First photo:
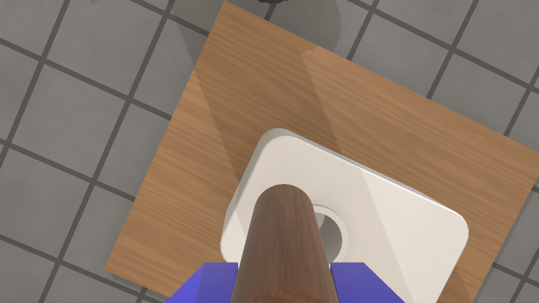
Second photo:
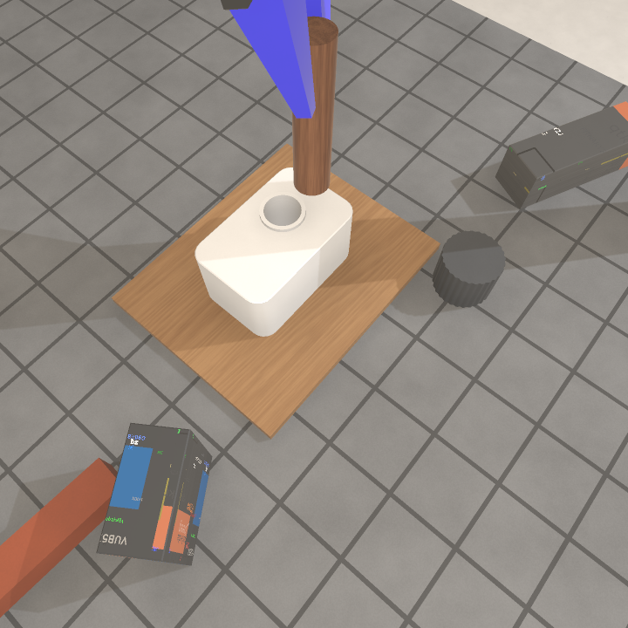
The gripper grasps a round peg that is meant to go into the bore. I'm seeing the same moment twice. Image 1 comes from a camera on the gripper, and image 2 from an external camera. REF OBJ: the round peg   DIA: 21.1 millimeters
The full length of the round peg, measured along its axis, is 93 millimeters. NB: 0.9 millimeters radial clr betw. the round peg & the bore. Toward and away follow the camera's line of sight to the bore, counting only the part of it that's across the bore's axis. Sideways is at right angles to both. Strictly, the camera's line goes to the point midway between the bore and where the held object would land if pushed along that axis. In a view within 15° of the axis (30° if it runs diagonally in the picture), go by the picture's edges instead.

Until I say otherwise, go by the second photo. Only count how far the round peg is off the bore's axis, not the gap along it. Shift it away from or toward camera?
Toward
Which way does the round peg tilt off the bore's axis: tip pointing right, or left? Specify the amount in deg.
1° left
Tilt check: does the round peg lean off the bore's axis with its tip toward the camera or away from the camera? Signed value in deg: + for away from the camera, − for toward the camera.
-4
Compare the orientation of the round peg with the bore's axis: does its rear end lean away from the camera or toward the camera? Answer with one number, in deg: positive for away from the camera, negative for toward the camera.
4
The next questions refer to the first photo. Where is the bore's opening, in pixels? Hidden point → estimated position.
(312, 241)
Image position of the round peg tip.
(283, 213)
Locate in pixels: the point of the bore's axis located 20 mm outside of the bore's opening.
(320, 258)
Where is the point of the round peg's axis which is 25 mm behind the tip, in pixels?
(283, 233)
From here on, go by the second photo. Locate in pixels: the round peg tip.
(311, 182)
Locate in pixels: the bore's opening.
(282, 210)
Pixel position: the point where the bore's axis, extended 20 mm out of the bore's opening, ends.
(280, 188)
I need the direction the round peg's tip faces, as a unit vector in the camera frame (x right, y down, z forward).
[-0.01, 0.51, 0.86]
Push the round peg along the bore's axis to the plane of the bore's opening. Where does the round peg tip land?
(311, 199)
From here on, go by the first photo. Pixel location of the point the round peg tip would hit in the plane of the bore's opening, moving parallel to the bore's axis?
(280, 203)
